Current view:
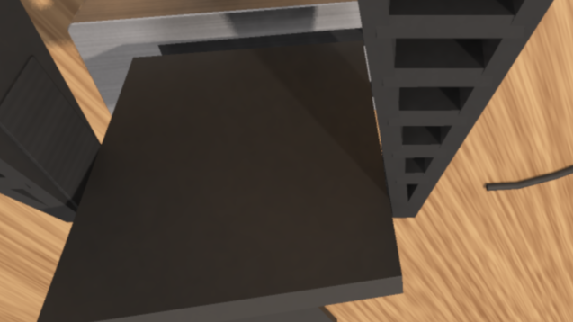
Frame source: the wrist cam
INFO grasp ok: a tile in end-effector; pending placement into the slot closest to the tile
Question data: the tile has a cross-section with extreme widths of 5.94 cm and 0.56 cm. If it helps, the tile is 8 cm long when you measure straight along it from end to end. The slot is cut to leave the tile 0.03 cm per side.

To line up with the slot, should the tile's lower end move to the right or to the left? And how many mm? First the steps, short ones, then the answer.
Leading end at (254, 57), slot at (271, 44)
Gap along the axis ≈ 9.9 mm
Pushed straight in, it lands at (256, 39)
Its miss has a component of 16.0 px to the left
Scale that way ≈ 3.71 px/mm
Offset = 16.0 / 3.71 = 4.3 mm
=> right, 4.3 mm

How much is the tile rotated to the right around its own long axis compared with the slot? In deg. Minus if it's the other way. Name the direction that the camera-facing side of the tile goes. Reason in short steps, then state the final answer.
Across its leading end, its midline runs from (137, 66) to (363, 48)
Matched to the slot, that would run from (137, 67) to (363, 47)
So it's rolled about 1° to the right
=> 1

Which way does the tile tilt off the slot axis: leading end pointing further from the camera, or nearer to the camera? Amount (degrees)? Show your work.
If it were straight, the tile would be seen about 31° from end-on
It's seen about 33° from end-on
Its back end leans 33 - 31 = 2° further from the camera, so its leading end points nearer to the camera
=> nearer, 2°

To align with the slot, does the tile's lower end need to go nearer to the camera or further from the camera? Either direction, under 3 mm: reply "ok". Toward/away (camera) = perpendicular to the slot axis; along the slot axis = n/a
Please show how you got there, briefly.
Leading end at (254, 57), slot at (271, 44)
Gap along the axis ≈ 9.9 mm
Pushed straight in, it lands at (256, 39)
Its miss has a component of 3.3 px nearer to the camera
Scale that way ≈ 3.08 px/mm
Offset = 3.3 / 3.08 = 1.1 mm
=> ok
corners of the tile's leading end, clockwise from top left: (133, 56), (362, 40), (364, 57), (140, 74)
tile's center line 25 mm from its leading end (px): (249, 113)
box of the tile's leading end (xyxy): [133, 40, 364, 74]
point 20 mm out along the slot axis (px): (269, 83)
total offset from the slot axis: 4.4 mm
